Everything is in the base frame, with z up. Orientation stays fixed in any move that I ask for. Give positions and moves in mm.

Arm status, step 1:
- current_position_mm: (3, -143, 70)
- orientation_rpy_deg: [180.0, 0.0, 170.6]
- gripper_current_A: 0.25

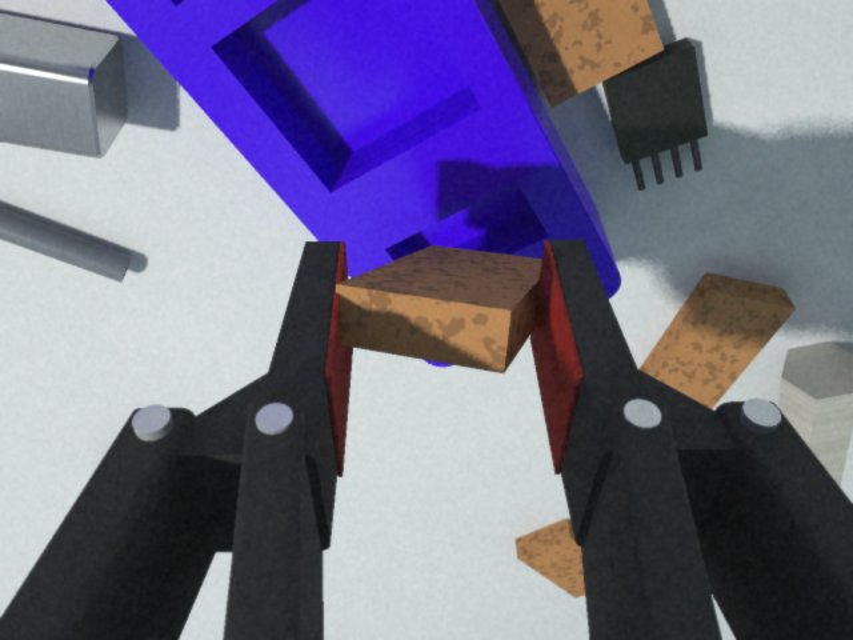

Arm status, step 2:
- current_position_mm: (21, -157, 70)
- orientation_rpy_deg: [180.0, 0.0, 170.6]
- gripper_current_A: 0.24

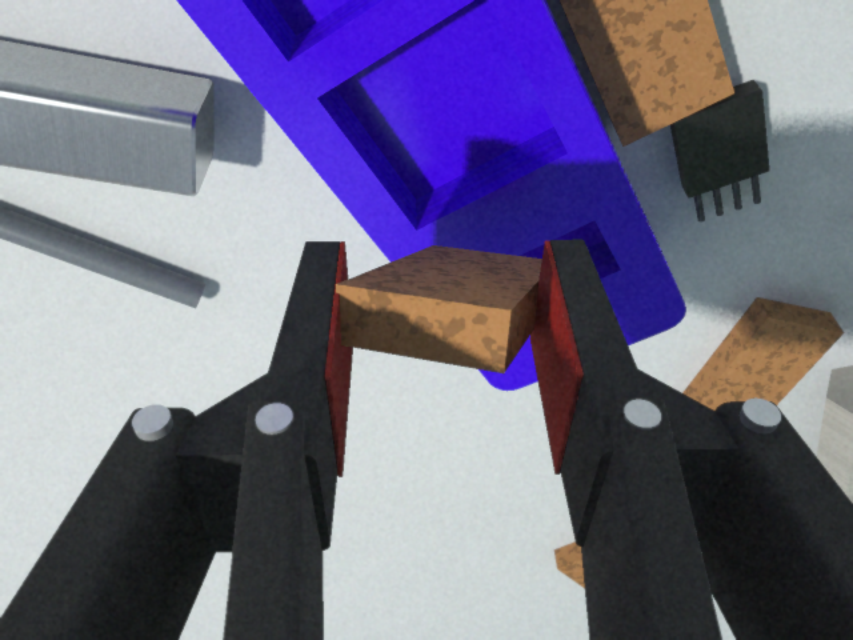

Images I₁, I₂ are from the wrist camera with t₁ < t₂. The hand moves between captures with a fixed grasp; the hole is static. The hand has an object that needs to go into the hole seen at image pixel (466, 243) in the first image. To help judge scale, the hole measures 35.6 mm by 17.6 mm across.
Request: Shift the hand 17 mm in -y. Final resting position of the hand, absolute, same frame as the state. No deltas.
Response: (21, -174, 70)
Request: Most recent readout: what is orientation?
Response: [180.0, 0.0, 170.6]
